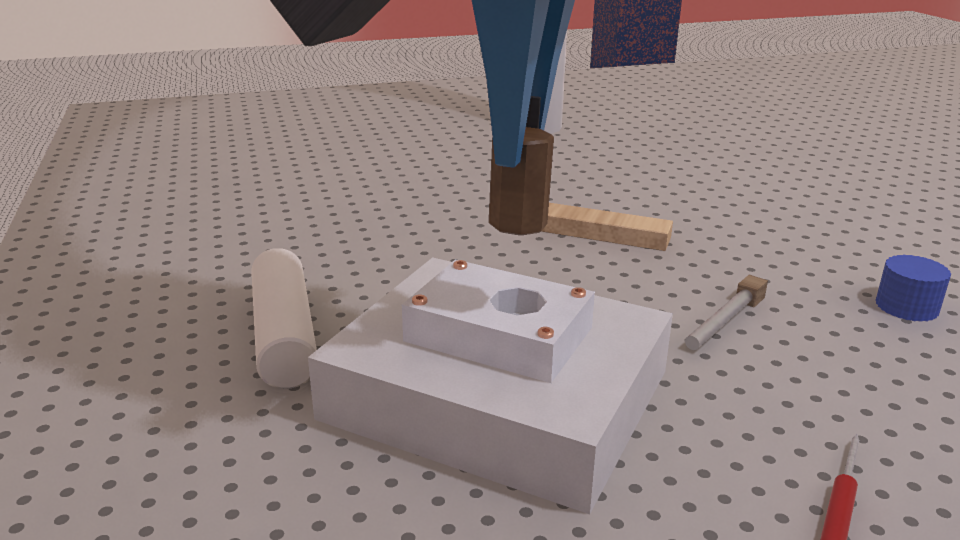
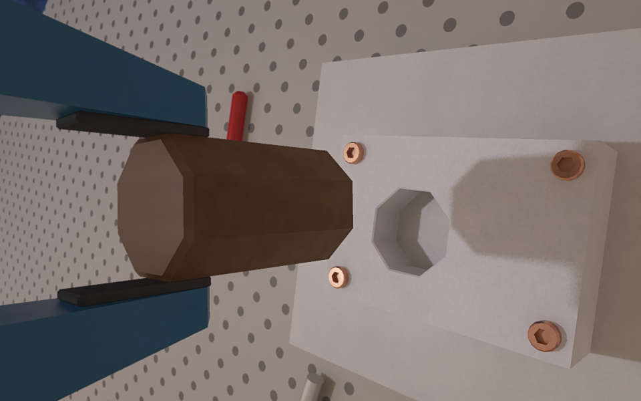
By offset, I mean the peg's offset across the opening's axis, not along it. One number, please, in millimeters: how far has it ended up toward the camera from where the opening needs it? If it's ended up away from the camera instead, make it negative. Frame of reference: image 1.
+5 mm
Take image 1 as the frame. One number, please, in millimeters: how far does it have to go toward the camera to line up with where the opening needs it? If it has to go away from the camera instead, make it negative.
-5 mm
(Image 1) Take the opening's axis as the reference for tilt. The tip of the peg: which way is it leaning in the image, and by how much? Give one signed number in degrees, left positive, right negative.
2°
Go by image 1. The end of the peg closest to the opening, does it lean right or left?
It leans left.
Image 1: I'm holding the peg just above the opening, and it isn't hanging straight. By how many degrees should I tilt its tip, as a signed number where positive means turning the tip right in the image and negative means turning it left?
2°
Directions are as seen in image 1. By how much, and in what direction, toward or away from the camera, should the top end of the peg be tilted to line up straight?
3° toward the camera
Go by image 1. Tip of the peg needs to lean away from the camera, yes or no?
Yes
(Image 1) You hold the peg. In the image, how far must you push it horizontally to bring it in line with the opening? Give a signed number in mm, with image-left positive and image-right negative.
-1 mm
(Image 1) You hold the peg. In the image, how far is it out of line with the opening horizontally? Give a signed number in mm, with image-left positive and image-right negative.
+1 mm
